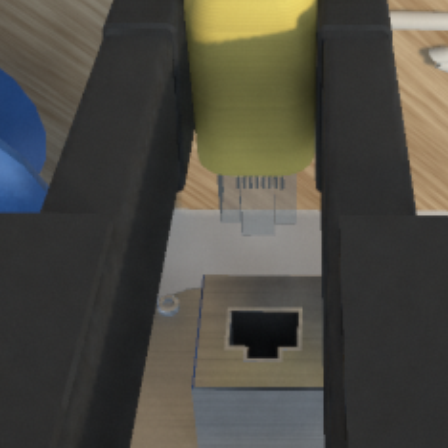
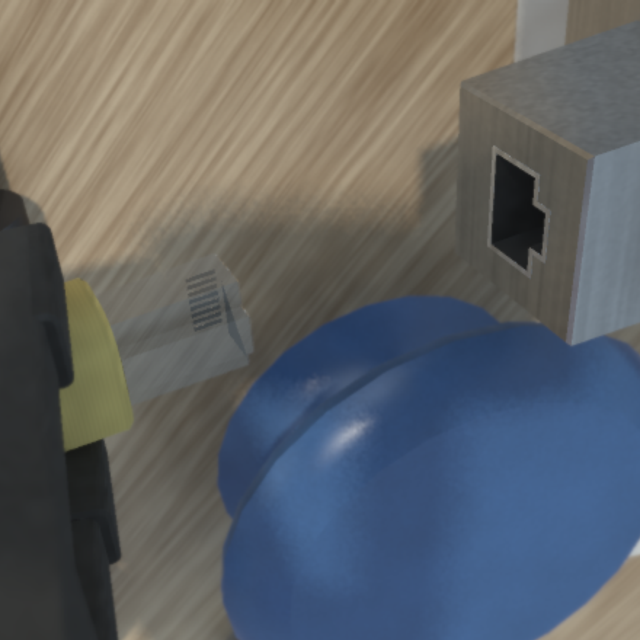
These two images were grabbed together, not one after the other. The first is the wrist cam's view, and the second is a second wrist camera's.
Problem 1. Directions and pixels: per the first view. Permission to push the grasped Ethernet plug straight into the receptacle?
Yes. It's lined up and straight, so push it straight in.
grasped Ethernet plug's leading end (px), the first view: (259, 207)
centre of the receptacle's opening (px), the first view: (264, 328)
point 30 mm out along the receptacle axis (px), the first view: (260, 221)
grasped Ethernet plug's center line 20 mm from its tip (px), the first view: (256, 118)
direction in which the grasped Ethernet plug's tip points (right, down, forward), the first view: [-0.01, 0.78, 0.62]
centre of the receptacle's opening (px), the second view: (512, 212)
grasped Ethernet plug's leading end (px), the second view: (233, 308)
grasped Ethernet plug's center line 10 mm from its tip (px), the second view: (150, 337)
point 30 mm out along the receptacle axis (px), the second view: (261, 298)
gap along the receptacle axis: 3.3 cm
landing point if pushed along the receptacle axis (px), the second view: (511, 213)
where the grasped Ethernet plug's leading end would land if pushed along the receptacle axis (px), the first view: (263, 328)
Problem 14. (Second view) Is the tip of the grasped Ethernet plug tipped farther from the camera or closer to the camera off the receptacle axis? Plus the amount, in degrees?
0°
